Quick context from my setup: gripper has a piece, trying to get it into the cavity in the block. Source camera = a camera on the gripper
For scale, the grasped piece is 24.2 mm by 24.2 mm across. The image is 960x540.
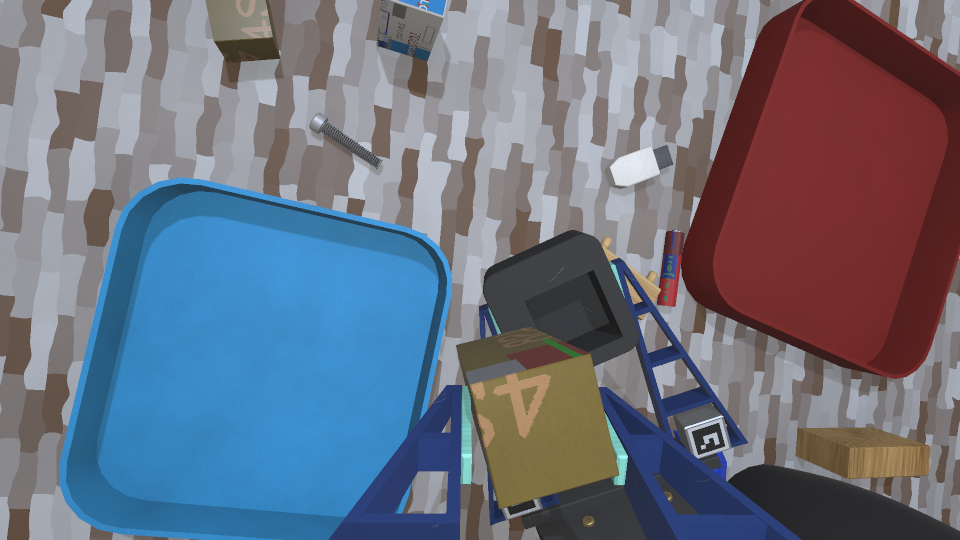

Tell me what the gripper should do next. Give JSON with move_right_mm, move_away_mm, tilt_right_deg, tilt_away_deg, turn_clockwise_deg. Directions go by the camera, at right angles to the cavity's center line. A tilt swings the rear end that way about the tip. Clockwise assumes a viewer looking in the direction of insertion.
{"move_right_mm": 29.1, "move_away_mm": -1.1, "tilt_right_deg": -9, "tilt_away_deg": 7, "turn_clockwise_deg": -12}

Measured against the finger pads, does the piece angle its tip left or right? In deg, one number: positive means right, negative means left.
-3

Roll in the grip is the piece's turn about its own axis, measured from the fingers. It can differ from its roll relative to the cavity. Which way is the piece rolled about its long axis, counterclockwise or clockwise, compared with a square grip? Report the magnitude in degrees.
counterclockwise, 15 degrees
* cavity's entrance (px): (573, 318)
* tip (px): (501, 372)
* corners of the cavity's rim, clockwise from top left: (524, 301), (593, 269), (623, 336), (554, 366)
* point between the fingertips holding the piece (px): (526, 398)
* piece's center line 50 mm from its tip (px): (533, 414)
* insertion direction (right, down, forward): [0.02, -0.13, 0.99]
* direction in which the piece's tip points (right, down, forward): [-0.09, 0.03, 1.00]
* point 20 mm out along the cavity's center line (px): (583, 333)
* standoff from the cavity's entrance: 29 mm
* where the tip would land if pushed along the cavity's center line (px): (500, 346)
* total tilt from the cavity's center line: 11 degrees
